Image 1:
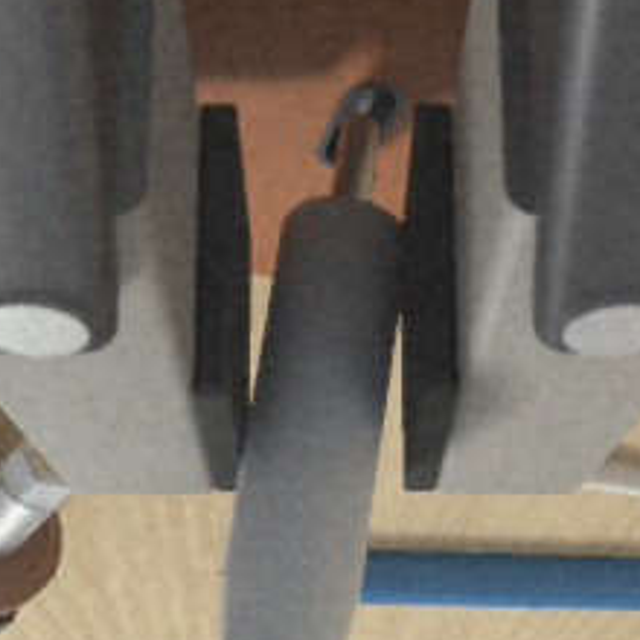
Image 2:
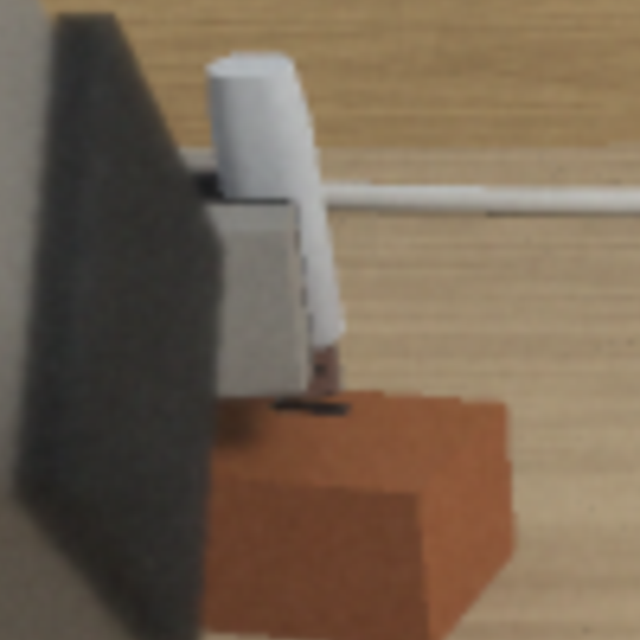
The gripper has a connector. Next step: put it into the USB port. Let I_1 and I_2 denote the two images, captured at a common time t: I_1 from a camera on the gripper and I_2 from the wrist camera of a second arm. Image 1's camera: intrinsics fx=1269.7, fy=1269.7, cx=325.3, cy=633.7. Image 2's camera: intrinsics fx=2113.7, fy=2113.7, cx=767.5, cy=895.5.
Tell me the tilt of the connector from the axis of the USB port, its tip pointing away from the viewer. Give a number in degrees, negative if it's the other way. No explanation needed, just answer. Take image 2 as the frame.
8

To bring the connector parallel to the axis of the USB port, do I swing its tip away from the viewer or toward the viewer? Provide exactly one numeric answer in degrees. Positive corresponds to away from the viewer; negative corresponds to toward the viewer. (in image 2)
-8

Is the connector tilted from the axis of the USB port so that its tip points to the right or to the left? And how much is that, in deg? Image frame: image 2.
right, 3°

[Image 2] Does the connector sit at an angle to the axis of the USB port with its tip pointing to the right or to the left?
right

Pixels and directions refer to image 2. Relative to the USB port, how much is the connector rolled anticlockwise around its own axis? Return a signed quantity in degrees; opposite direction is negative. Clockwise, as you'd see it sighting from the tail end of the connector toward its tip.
17

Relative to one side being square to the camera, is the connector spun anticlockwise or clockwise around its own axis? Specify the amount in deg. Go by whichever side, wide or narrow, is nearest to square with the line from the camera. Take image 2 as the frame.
Hard to tell from this view: somewhere between 24° clockwise and 16° anticlockwise. I'd look again from closer, or from another side.

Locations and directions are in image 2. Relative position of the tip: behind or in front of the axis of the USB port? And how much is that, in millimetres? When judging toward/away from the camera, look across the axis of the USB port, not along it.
0.0 mm
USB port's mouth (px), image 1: (359,127)
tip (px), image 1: (359,150)
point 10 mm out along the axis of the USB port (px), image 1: (359,261)
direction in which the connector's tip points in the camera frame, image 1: [0.14, -0.95, 0.27]
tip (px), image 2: (308,393)
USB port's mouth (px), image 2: (310,407)
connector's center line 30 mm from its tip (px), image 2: (261,132)
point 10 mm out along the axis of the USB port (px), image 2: (300,321)
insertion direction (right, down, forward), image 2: [-0.01, 0.85, 0.53]
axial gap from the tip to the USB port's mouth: 1.7 mm
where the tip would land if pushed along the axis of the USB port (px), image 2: (310,407)
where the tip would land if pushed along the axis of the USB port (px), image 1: (359,127)
